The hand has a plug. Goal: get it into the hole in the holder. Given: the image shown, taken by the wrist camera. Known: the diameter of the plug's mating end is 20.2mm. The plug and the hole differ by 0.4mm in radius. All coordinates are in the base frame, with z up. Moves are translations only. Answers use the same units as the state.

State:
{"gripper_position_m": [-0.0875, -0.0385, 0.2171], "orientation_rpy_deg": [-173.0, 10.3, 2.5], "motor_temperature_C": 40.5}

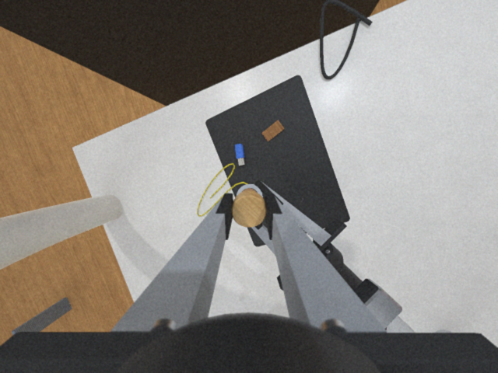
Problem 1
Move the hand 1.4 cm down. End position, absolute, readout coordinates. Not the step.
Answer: [-0.0875, -0.0385, 0.2031]
